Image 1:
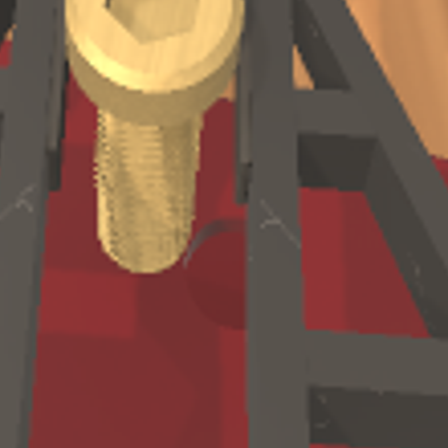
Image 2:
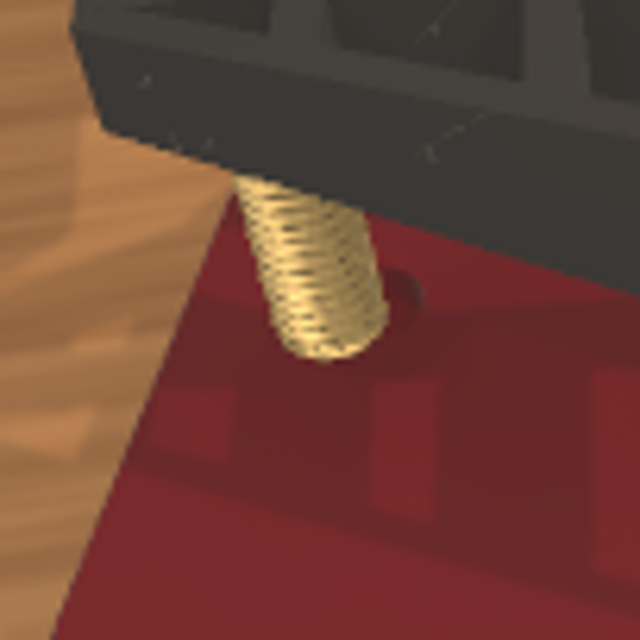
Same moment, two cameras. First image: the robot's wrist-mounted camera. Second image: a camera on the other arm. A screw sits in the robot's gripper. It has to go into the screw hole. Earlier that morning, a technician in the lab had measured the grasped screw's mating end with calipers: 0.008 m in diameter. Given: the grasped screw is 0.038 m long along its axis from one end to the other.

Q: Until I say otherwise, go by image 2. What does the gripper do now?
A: Shift the screw 2.9 mm right and 7.4 mm away from the camera. Then guide it straight in.
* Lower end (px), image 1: (144, 223)
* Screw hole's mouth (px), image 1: (235, 271)
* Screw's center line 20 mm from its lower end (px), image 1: (148, 113)
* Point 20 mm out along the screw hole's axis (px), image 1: (248, 170)
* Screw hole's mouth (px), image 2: (368, 303)
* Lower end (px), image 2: (332, 324)
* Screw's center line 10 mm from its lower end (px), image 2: (303, 212)
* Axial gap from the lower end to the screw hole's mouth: 5.3 mm
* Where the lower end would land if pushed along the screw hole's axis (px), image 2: (346, 378)
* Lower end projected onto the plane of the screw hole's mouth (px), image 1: (143, 248)
